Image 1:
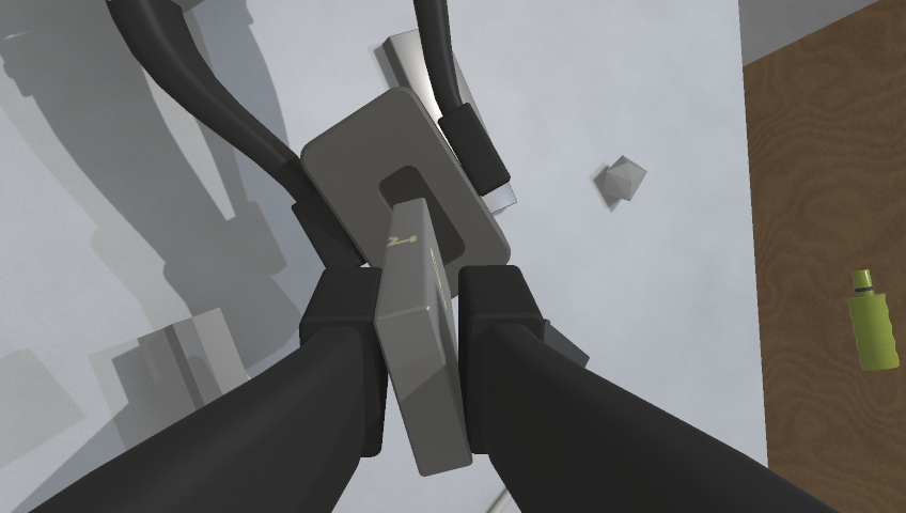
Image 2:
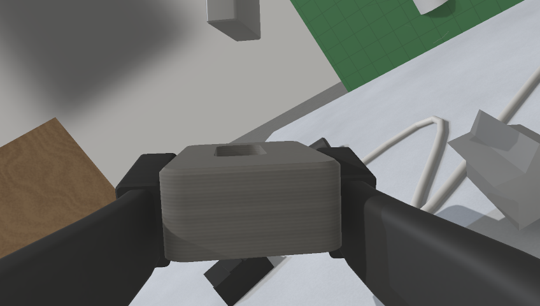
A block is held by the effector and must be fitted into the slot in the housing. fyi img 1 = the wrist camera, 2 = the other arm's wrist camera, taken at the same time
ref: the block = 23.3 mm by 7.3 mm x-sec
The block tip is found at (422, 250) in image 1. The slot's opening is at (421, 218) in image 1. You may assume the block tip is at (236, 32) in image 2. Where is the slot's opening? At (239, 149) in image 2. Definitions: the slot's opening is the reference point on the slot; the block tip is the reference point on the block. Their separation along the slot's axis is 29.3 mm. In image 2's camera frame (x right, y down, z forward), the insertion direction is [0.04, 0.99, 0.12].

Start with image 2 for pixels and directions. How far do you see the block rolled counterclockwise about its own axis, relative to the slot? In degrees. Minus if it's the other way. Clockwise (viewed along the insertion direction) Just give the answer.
-17.9
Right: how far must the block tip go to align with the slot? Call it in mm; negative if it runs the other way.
-0.6
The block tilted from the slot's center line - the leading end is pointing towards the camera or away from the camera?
Towards
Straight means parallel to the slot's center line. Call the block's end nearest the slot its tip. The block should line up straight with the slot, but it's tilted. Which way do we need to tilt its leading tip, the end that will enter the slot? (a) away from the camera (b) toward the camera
a
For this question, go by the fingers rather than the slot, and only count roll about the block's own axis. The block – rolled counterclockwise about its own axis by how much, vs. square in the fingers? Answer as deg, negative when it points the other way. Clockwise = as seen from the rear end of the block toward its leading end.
14.1
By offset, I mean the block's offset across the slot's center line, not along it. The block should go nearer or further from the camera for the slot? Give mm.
Nearer, 1.9 mm.
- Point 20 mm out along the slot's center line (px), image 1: (420, 233)
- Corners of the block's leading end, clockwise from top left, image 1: (392, 204), (424, 196), (451, 294), (419, 302)
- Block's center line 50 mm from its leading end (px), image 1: (423, 331)
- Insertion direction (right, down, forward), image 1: [-0.03, -0.24, 0.97]
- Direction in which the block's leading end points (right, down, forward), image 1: [-0.05, -0.28, 0.96]
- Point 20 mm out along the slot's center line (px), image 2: (235, 69)
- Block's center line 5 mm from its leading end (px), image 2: (235, 11)
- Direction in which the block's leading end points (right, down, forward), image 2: [0.03, 1.00, 0.08]
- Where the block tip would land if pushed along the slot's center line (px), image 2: (241, 149)
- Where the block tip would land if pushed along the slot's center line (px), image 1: (423, 226)
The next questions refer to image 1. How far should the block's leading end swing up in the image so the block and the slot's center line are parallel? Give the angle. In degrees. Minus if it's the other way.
-2.2
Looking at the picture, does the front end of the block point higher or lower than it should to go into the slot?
higher
